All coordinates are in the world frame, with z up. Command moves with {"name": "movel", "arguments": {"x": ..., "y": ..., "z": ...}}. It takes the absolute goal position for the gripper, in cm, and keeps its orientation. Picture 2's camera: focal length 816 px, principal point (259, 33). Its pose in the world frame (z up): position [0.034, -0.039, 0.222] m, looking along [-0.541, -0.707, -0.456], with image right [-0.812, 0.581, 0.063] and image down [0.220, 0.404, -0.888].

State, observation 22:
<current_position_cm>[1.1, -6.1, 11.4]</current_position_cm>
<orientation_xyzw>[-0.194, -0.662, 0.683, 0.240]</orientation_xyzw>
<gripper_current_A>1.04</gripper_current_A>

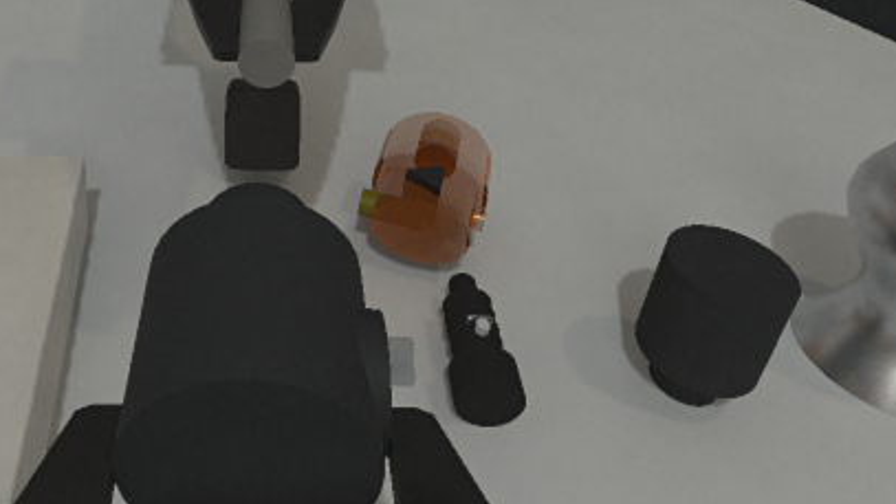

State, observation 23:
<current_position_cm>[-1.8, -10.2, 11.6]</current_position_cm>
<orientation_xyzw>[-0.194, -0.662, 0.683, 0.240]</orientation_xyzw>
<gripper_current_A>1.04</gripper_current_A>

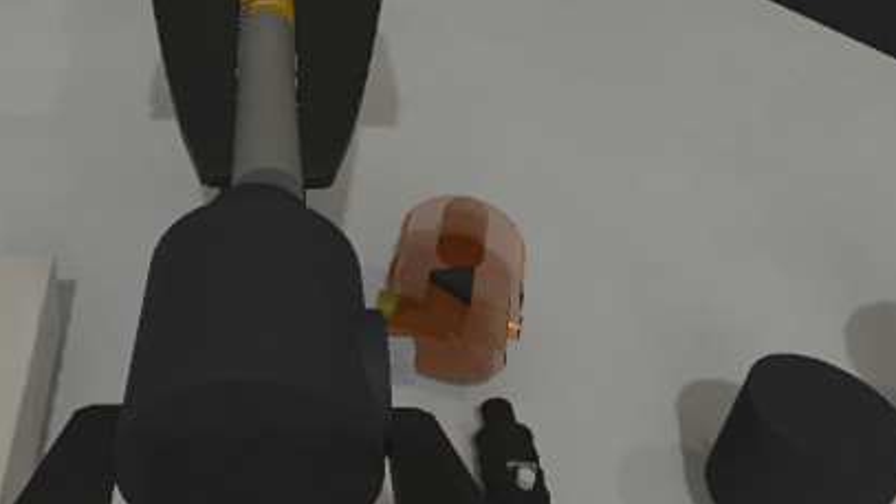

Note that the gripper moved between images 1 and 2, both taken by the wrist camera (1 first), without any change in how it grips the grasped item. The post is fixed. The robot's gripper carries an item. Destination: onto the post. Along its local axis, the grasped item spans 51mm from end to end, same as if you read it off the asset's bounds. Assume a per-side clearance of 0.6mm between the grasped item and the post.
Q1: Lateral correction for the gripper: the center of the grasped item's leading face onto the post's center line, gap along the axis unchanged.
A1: {"name": "movel", "arguments": {"x": -2.0, "y": -10.1, "z": 11.6}}
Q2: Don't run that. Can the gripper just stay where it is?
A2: {"name": "movel", "arguments": {"x": -1.8, "y": -10.2, "z": 11.6}}
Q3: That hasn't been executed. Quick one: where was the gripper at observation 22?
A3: [1.1, -6.1, 11.4]
